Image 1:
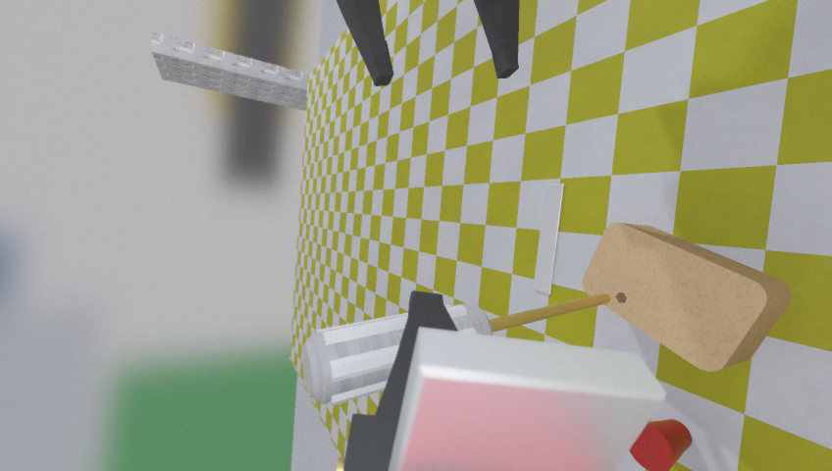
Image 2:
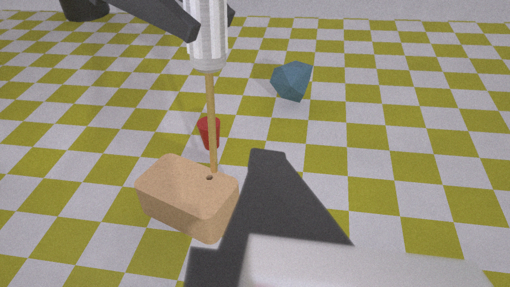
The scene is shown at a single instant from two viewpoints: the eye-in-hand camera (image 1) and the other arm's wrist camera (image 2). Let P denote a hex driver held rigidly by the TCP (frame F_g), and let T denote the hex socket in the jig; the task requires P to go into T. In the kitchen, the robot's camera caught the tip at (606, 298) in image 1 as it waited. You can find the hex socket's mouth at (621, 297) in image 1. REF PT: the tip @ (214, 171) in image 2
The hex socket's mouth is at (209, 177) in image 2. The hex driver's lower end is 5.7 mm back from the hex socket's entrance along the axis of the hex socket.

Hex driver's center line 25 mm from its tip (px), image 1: (571, 306)
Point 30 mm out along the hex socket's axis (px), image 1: (582, 300)
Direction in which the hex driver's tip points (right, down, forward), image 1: [0.88, -0.07, 0.47]
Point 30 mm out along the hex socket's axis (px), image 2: (204, 145)
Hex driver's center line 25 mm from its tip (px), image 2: (212, 142)
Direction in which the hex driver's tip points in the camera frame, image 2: [-0.01, 0.84, 0.55]
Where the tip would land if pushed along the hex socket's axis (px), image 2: (215, 177)
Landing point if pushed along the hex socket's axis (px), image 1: (613, 297)
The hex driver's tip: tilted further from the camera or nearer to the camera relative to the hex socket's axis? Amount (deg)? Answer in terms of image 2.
6° nearer
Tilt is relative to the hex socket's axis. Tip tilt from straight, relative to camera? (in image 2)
6° toward the camera.
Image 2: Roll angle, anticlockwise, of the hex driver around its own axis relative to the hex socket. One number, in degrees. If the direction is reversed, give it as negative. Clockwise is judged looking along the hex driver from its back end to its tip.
-3
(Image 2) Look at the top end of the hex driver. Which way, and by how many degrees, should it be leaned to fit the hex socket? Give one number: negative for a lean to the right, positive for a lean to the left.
+4°
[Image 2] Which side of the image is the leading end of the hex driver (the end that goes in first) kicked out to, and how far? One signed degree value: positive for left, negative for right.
4°
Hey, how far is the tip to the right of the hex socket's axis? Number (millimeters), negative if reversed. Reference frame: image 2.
4.0
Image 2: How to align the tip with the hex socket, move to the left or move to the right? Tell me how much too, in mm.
4.0 mm left
